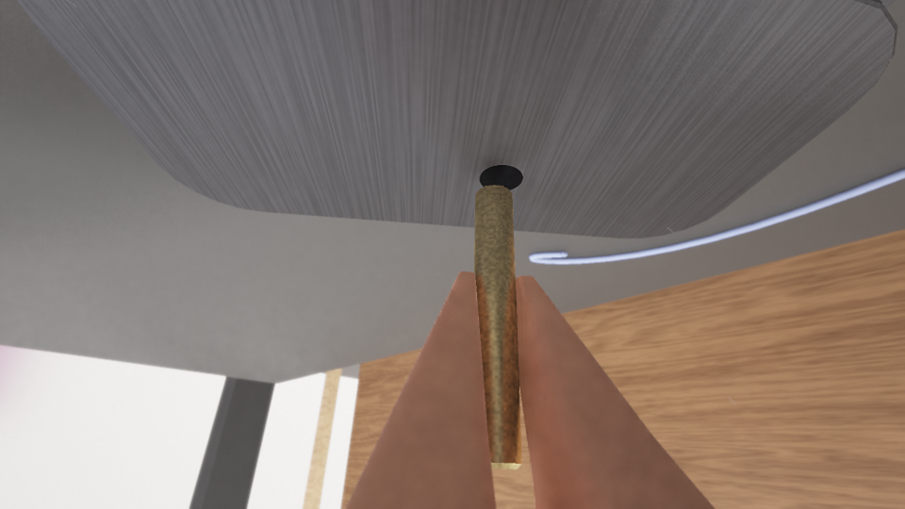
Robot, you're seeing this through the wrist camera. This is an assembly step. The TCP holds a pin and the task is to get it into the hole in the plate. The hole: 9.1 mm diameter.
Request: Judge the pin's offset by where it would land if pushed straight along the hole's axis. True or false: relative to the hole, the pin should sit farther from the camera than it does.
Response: False
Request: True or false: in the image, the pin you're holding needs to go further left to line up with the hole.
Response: False
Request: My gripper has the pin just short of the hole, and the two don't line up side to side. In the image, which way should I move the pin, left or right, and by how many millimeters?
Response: Right, 2 mm
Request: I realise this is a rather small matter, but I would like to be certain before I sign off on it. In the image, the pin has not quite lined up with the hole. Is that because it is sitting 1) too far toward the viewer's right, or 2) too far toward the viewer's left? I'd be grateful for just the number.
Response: 2
